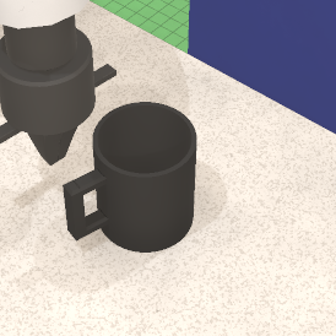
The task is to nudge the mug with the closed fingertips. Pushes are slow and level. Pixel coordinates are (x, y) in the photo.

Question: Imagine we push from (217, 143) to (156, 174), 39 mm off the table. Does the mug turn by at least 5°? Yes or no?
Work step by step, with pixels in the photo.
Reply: In the photo, it goes mostly left.
The center of mass is at (138, 186).
The push's line passes through the center of mass.
Pushing left, through the center of mass, slides it with almost no turn.
Answer: No
